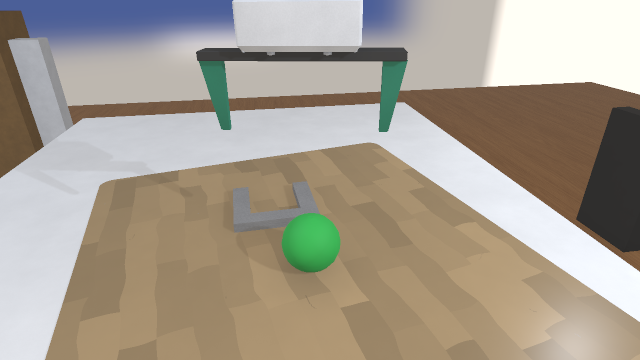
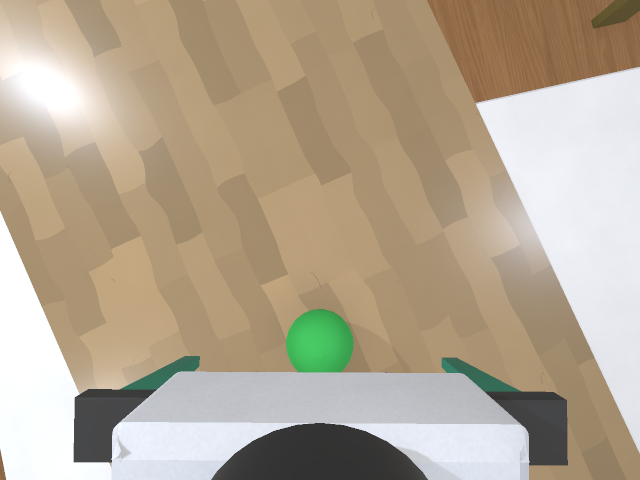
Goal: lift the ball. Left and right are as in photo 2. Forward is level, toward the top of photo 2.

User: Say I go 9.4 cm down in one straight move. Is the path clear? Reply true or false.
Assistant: true
